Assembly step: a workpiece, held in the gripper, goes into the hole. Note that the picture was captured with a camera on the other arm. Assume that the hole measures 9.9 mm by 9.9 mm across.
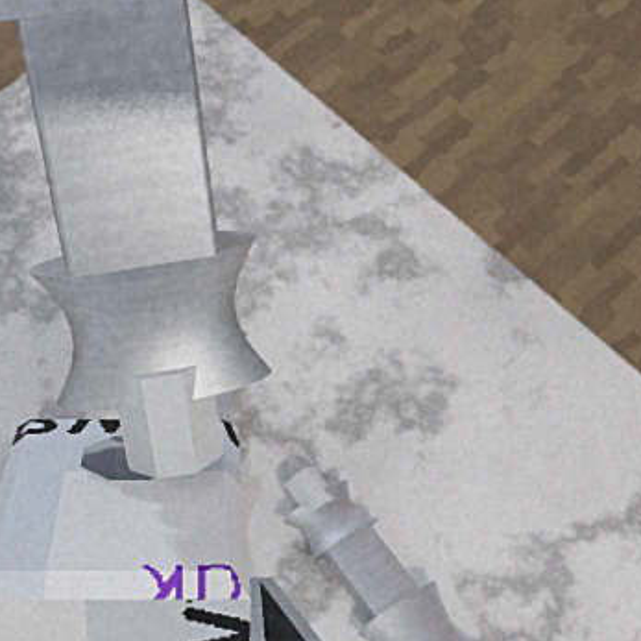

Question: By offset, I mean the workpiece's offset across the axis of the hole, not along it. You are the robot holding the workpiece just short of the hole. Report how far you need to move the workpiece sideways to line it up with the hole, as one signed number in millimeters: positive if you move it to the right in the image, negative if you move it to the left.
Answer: -4.4 mm
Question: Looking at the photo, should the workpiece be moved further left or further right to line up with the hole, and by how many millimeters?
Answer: Further left, 4.4 mm
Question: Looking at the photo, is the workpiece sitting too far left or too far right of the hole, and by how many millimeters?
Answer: Too far right, 4.4 mm
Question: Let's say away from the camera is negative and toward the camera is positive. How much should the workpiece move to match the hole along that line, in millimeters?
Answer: -1.3 mm
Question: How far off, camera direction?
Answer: 1.3 mm too close to the camera.
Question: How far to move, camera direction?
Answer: 1.3 mm away from the camera.
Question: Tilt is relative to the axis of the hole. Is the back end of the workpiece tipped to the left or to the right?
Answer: left
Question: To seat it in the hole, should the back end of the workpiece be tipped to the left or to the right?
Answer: right
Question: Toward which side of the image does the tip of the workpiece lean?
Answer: Right
